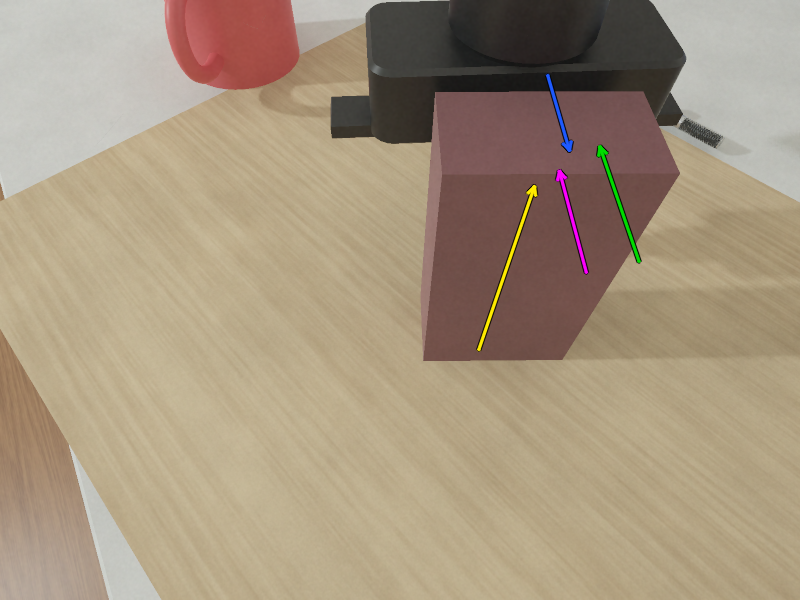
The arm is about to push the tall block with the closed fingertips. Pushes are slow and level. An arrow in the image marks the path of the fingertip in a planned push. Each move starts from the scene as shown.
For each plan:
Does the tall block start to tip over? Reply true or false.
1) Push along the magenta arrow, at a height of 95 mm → true
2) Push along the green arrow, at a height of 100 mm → true
